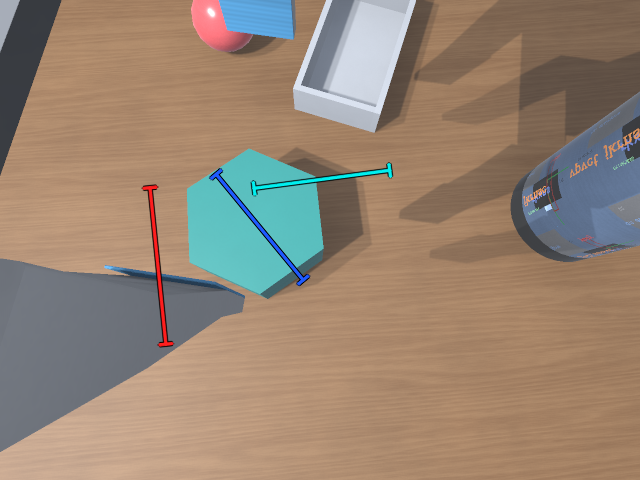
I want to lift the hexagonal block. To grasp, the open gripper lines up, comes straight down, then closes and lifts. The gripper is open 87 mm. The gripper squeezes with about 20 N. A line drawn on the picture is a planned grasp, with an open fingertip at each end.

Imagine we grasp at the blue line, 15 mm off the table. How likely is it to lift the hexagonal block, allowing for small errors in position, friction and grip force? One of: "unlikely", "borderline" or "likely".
likely
